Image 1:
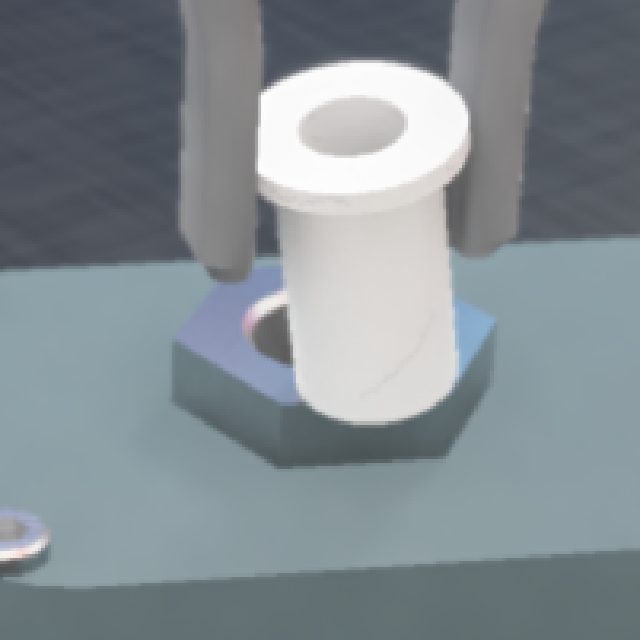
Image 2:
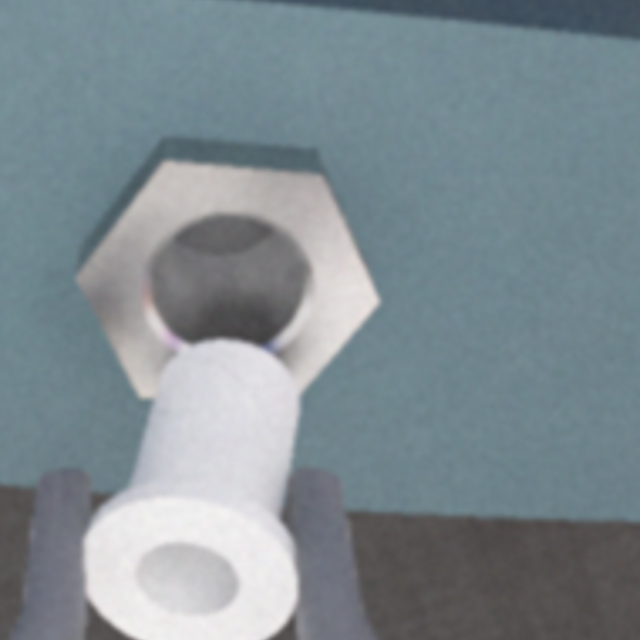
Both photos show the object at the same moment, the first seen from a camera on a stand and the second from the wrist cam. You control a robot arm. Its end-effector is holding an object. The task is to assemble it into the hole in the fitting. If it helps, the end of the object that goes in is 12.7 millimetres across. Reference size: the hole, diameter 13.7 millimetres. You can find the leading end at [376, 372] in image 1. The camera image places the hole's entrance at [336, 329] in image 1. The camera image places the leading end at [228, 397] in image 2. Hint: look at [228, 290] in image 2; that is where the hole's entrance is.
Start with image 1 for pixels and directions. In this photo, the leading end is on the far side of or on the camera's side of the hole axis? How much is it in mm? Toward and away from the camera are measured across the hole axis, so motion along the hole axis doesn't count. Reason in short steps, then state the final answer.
Image 1: leading end at [376, 372], hole at [336, 329]
Image 2: leading end at [228, 397], hole at [228, 290]
Let g be the gap along the axis, d the offset away from image 1's camera, and s the offset to the right in image 1
s ≈ 3.4 mm
In image 1 it looks -3.2 mm out along the axis: 0.88 g + 0.47 d = -3.2
In image 2 it looks 9.6 mm out along the axis: 0.46 g - 0.81 d + 0.36 s = 9.6
Solving: g = 1.4 mm, d = -9.5 mm
=> camera's side, 9.5 mm
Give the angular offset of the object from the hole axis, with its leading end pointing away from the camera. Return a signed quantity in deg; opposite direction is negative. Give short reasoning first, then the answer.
If it were straight, the object would be seen about 61° from end-on
It's seen about 52° from end-on
Its rear end leans 61 - 52 = 9° towards the camera, so its leading end points away from the camera
=> +9
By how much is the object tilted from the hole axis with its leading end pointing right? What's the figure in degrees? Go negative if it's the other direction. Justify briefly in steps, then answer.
Leading end at [376, 372]
20 mm back along its center line: [355, 163]
If it were straight, that would be at [390, 141]
The difference has a component of 33.1 px left
At about 13.36 px/mm, that's 33.1 / 13.36 = 2.5 mm
Its rear end leans asin(2.5 / 20) = 7° that way, so its leading end points right
=> +7
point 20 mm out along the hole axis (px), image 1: [347, 105]
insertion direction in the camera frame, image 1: [-0.02, 0.87, 0.49]
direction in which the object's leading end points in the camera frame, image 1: [0.11, 0.78, 0.61]
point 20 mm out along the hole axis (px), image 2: [238, 411]
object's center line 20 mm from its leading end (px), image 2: [194, 550]
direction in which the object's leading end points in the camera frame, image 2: [0.17, -0.46, 0.87]
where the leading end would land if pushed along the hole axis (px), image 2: [228, 389]
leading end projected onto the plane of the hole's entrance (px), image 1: [375, 388]
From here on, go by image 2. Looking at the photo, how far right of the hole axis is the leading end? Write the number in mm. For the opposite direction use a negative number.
-0.7
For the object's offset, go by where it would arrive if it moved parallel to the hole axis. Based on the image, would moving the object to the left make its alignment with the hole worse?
Yes
